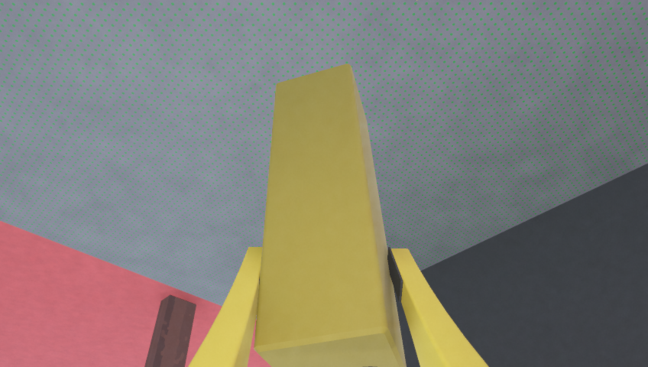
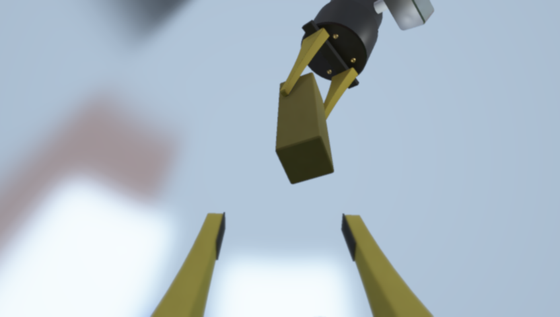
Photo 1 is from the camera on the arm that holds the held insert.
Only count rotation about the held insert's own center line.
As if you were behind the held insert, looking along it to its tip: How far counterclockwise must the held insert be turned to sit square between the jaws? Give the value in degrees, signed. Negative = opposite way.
-18.5
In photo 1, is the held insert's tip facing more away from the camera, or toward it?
away
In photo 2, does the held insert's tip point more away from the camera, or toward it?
toward
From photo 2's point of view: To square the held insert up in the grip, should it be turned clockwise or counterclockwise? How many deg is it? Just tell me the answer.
counterclockwise, 18.5 degrees
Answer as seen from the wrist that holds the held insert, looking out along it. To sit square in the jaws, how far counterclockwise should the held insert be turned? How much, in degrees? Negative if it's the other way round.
-18.5
